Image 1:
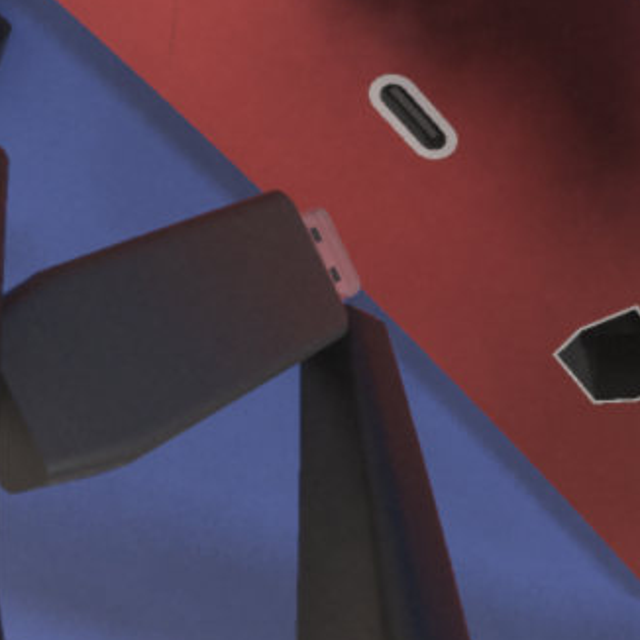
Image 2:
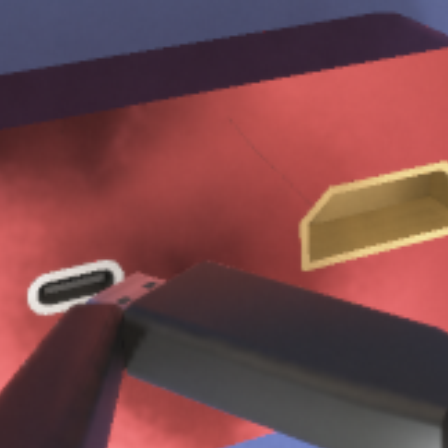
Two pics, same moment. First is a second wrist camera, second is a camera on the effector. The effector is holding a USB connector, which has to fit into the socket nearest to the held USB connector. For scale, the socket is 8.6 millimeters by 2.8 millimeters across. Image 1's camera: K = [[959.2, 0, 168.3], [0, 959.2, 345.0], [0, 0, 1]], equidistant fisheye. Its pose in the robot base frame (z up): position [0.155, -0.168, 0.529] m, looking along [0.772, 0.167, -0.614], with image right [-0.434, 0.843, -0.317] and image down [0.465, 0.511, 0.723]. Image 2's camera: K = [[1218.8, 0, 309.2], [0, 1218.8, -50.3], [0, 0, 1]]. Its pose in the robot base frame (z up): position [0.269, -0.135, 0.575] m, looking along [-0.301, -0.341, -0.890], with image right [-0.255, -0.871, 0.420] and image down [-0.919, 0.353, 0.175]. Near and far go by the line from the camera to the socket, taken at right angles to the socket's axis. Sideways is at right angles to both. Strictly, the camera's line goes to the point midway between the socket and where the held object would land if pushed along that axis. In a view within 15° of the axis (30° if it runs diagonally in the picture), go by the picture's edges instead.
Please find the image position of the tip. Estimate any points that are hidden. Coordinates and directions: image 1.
[334, 250]
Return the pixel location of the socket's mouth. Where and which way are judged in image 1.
[413, 117]
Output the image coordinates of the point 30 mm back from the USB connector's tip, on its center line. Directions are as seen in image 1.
[90, 364]
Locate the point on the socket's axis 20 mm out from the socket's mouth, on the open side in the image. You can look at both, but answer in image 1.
[380, 256]
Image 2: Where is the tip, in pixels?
[111, 296]
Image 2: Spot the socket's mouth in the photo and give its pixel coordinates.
[76, 287]
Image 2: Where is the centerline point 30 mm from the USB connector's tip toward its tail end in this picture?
[380, 385]
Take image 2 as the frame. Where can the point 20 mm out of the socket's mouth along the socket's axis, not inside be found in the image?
[129, 377]
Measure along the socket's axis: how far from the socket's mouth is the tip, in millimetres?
16 mm
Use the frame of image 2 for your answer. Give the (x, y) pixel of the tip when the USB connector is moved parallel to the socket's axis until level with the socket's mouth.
[71, 234]
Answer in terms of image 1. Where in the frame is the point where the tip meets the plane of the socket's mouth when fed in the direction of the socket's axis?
[365, 146]
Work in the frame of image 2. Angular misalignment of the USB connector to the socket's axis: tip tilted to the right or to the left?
Left
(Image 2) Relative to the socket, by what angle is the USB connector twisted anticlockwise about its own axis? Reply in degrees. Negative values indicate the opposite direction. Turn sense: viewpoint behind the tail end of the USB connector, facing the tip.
-2
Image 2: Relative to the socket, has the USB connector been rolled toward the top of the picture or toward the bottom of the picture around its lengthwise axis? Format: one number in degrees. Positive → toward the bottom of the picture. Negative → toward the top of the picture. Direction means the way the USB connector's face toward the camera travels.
-2
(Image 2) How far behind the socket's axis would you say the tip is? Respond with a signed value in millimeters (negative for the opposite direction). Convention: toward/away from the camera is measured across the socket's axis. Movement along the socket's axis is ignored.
-6
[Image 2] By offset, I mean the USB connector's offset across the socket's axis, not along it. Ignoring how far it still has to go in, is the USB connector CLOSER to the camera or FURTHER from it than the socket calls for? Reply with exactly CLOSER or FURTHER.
CLOSER
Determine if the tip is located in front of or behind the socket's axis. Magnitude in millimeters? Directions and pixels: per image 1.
Behind, 5 mm
